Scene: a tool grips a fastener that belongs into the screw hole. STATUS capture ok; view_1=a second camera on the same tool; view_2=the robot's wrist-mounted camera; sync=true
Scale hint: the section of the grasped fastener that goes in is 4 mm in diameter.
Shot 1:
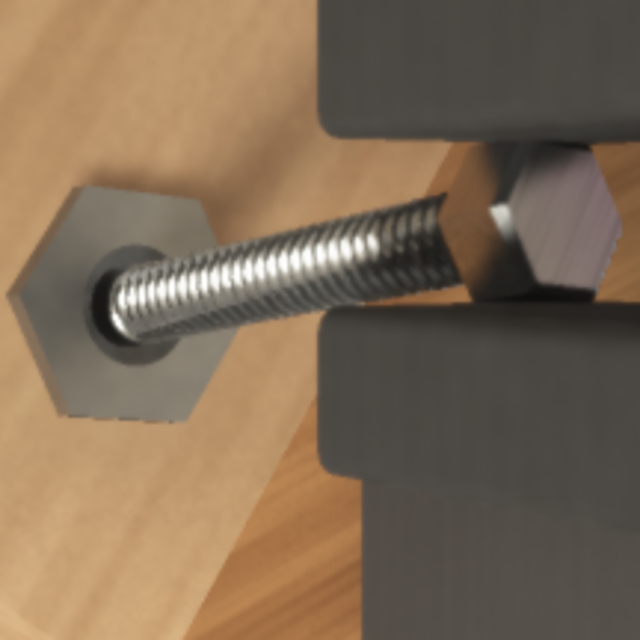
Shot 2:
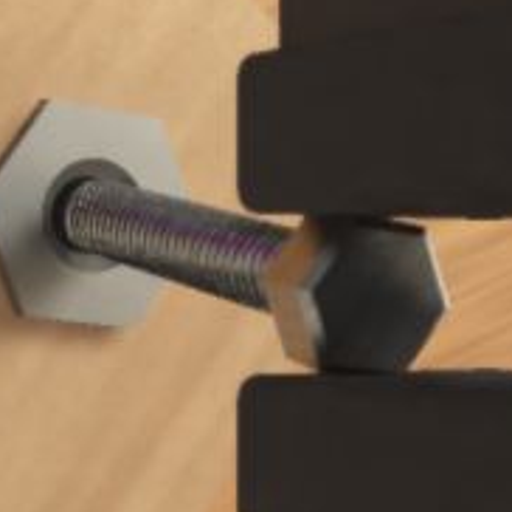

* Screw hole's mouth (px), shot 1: (136, 305)
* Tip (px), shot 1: (140, 305)
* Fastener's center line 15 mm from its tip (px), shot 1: (326, 266)
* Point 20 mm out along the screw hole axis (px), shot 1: (373, 293)
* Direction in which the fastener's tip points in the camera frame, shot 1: [-0.60, 0.15, 0.78]
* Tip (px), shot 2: (96, 216)
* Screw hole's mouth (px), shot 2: (94, 215)
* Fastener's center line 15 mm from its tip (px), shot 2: (217, 252)
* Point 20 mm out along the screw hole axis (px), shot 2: (290, 226)
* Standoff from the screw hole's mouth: 0 mm
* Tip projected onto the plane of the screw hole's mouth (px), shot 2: (94, 215)
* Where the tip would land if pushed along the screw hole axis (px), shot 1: (136, 305)
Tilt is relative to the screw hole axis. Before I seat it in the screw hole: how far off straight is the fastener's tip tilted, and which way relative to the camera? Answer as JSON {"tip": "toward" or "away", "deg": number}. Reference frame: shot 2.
{"tip": "away", "deg": 4}
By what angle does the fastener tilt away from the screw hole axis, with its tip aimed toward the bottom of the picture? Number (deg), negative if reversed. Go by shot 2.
-5
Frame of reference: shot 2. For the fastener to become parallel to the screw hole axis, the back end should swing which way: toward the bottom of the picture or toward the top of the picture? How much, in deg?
Up, 5°
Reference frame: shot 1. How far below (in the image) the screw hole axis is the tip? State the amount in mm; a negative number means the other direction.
0
